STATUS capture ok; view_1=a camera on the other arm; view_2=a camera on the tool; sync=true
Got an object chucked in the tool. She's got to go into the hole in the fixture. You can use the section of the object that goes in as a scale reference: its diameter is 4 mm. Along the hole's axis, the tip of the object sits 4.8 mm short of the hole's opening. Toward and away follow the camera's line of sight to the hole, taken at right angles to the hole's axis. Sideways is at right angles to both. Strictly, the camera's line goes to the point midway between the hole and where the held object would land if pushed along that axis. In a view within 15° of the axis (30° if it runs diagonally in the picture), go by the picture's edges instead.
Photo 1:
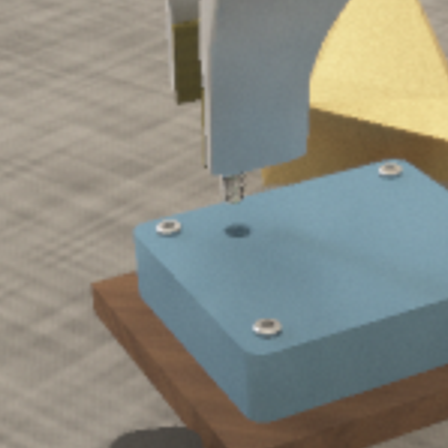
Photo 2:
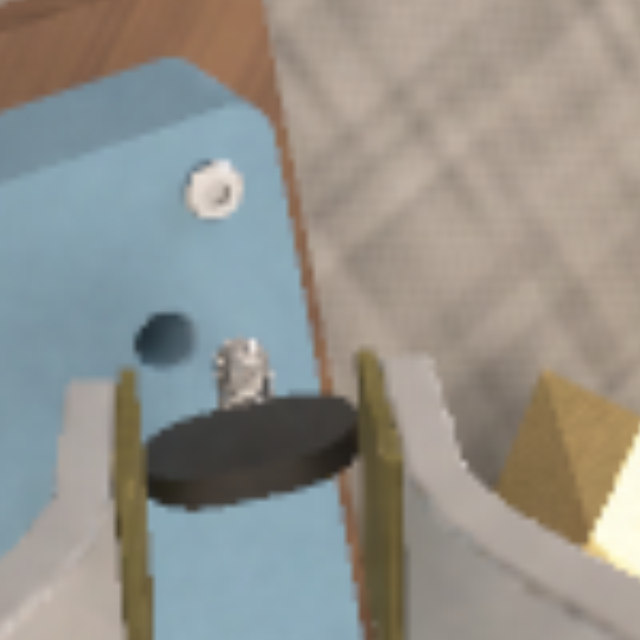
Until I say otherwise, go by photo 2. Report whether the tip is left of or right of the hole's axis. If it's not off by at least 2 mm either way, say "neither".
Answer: right

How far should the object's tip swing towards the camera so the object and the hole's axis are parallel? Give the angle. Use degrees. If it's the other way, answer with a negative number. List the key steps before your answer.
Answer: Tip at (241, 361)
20 mm back along its center line: (253, 482)
If it were straight, that would be at (369, 484)
The difference has a component of 69.9 px towards the camera
At about 12.56 px/mm, that's 69.9 / 12.56 = 5.6 mm
Its rear end leans asin(5.6 / 20) = 16° that way, so its tip points away from the camera
=> 16

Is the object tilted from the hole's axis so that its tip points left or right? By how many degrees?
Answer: 14° right
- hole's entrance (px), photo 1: (239, 230)
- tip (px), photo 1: (232, 195)
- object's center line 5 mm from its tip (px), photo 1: (232, 176)
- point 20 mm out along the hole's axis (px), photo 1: (233, 122)
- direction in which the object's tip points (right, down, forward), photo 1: [-0.05, 0.57, 0.82]
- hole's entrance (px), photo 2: (166, 342)
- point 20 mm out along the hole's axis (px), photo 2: (282, 461)
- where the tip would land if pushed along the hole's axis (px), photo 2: (215, 336)
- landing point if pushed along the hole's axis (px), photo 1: (234, 220)

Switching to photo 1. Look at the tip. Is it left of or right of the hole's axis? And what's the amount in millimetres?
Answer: 0.7 mm left
